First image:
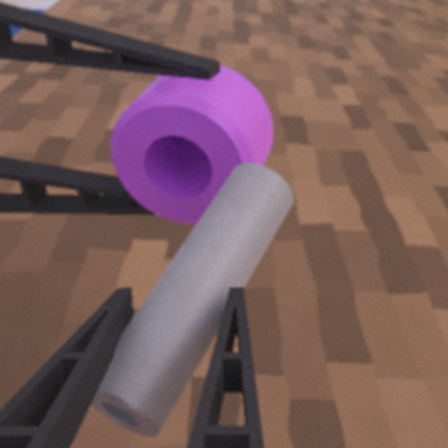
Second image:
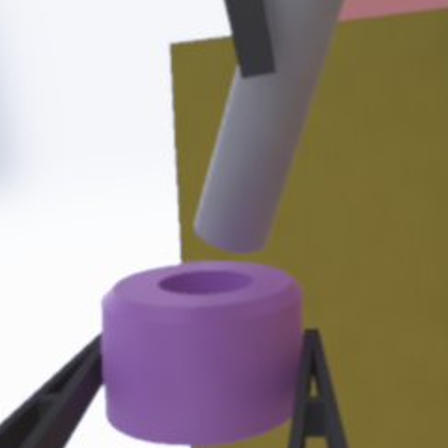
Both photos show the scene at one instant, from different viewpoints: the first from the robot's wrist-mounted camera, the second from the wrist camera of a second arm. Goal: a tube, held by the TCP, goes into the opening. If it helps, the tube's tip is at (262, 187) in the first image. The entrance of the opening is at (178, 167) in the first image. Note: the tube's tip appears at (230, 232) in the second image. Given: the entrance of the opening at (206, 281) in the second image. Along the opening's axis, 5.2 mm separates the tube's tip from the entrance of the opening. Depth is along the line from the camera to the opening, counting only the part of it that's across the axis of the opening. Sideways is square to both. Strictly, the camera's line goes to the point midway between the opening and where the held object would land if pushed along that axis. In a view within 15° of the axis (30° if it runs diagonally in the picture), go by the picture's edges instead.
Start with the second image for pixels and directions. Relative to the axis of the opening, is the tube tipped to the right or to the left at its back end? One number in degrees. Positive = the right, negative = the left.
+15

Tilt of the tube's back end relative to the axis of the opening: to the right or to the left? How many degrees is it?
15° right

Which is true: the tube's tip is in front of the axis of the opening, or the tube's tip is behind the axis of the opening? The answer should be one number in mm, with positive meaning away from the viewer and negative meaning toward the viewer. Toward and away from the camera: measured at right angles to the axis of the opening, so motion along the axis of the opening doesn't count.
+22.9

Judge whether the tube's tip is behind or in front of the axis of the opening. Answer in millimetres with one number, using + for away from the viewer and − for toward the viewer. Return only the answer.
+22.9

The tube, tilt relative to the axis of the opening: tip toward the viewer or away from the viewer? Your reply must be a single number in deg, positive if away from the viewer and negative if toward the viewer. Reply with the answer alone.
+19
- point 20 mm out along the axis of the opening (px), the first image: (148, 209)
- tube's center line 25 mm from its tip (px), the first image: (212, 267)
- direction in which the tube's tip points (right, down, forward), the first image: [0.40, -0.67, 0.62]
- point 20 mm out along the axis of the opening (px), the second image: (204, 179)
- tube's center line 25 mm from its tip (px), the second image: (260, 132)
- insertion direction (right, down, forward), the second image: [0.00, 0.99, 0.13]
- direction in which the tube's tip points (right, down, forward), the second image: [-0.32, 0.87, 0.37]
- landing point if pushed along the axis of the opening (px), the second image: (231, 254)
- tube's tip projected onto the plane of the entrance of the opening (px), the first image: (267, 176)

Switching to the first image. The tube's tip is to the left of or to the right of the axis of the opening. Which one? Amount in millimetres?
20.8 mm right

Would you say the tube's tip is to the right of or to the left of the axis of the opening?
right
